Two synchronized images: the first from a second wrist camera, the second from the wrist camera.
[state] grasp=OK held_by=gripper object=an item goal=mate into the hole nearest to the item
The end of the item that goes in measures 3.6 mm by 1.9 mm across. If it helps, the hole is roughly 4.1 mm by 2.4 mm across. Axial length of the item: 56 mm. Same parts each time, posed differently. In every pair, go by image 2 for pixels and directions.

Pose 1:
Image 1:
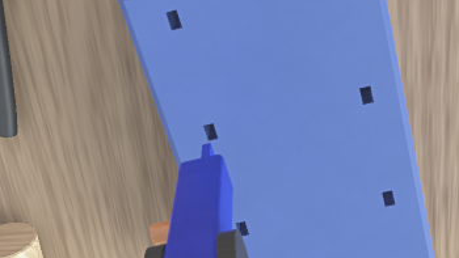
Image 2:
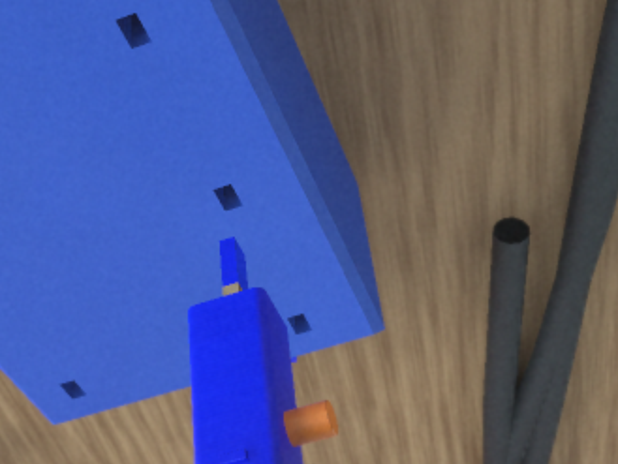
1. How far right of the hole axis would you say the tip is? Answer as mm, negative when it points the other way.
0.0
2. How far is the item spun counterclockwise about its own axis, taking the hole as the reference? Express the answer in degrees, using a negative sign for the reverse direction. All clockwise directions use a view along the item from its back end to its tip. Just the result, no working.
0
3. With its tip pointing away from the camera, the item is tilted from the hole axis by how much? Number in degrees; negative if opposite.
0

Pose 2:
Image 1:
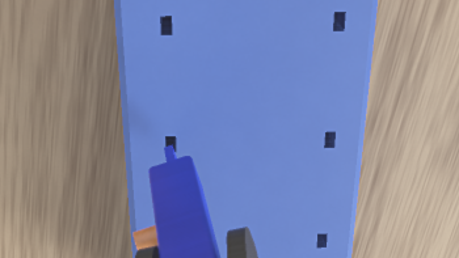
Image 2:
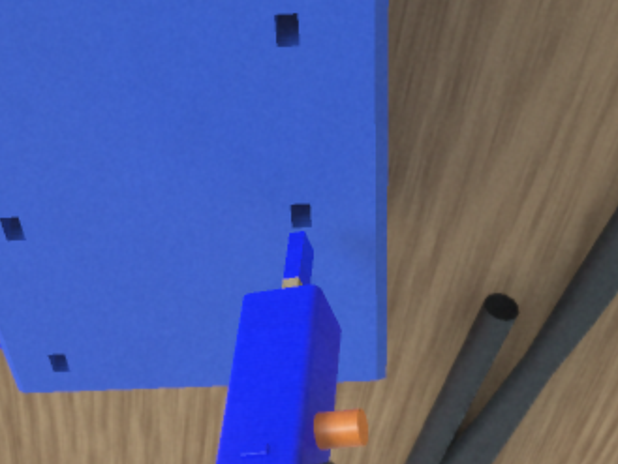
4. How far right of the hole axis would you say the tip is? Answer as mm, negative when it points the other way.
0.1
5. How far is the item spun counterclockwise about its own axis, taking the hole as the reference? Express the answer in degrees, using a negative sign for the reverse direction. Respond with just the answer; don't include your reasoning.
16
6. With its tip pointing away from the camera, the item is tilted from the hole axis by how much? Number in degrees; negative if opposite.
0
